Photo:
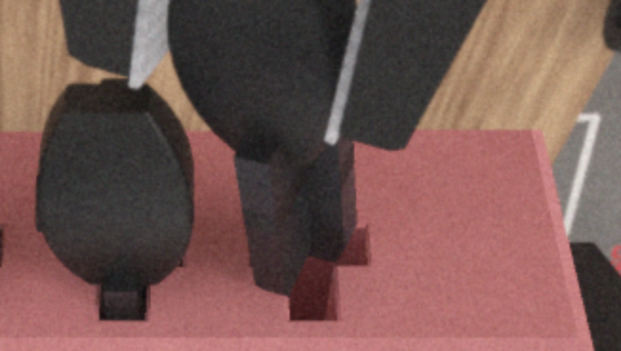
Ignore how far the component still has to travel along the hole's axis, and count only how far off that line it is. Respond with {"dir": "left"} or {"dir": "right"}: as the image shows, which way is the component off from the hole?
{"dir": "left"}
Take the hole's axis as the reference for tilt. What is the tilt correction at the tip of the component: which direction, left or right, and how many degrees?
Left, 8°
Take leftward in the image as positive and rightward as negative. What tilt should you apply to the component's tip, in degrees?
8°
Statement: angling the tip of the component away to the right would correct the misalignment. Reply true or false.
false
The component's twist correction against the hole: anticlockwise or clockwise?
The twist correction is anticlockwise.
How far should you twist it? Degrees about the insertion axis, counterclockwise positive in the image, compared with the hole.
+24
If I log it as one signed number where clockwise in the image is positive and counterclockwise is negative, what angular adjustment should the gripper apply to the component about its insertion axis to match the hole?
-24°
